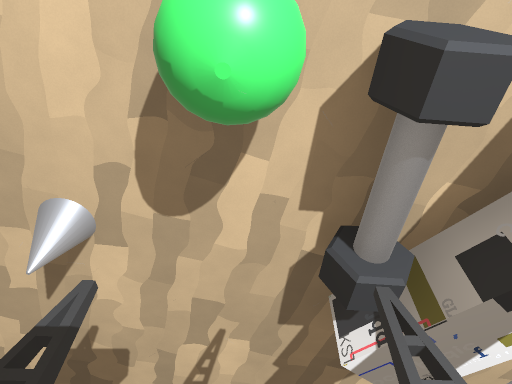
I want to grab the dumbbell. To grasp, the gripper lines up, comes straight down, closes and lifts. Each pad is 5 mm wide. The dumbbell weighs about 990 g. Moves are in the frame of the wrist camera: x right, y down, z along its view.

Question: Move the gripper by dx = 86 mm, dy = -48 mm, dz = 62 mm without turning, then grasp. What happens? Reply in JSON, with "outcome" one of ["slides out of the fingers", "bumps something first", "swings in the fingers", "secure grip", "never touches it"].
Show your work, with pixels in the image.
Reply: Open fingertips: (296, 171) and (485, 174)
Their height above the table: 21 mm
Way in: clear.
The fingers overlap it by 17 mm from their tips.
Width at the pads: 23 mm
Once gripped, the pads press on it head-on.
Weight: about 990 g
Center of mass: (395, 188), 7 mm horizontally from the middle of where it's gripped
The pads can hold that.
Answer: {"outcome": "secure grip"}

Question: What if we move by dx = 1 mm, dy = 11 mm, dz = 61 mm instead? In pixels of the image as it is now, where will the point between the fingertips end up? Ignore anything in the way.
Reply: (243, 275)

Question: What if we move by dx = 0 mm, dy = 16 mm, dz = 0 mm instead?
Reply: (234, 328)
